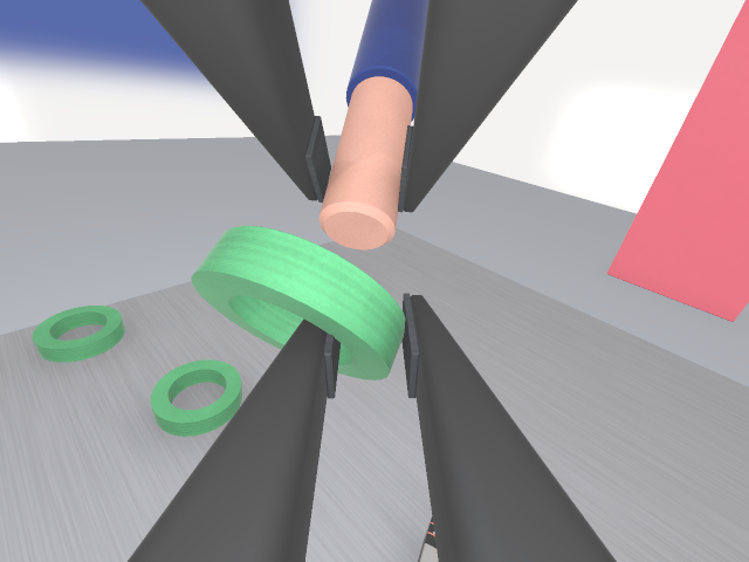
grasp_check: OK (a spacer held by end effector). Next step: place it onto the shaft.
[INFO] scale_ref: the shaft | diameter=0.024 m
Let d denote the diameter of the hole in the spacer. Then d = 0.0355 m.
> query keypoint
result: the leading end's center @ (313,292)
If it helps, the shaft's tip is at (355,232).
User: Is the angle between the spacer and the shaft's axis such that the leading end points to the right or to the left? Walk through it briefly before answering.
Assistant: Leading end at (313,292)
10 mm back along its center line: (295,323)
If it were straight, that would be at (304,326)
The difference has a component of 9.1 px to the left
At about 3.87 px/mm, that's 9.1 / 3.87 = 2.4 mm
Its rear end leans asin(2.4 / 10) = 14° that way, so its leading end points to the right
Answer: Right
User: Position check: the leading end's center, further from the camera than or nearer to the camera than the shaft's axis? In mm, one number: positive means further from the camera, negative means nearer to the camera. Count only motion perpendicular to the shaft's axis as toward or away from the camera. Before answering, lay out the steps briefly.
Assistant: Leading end at (313,292), shaft at (355,232)
Gap along the axis ≈ 23.0 mm
Pushed straight on, it lands at (329,224)
Its miss has a component of 1.5 px nearer to the camera
Scale that way ≈ 1.84 px/mm
Offset = 1.5 / 1.84 = 0.8 mm
Answer: -0.8
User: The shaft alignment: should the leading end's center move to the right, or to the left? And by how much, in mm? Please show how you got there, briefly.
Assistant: Leading end at (313,292), shaft at (355,232)
Gap along the axis ≈ 23.0 mm
Pushed straight on, it lands at (329,224)
Its miss has a component of 27.0 px to the left
Scale that way ≈ 3.29 px/mm
Offset = 27.0 / 3.29 = 8.2 mm
Answer: 8.2 mm right
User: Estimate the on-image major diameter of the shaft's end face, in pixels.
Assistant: 65
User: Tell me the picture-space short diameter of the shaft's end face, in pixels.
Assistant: 36
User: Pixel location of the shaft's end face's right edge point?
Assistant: (387,239)
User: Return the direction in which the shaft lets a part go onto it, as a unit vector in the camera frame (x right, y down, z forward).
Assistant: [0.15, -0.88, 0.46]
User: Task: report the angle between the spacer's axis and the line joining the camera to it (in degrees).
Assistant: 70
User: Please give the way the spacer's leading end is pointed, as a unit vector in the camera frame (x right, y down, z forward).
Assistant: [0.38, -0.81, 0.44]
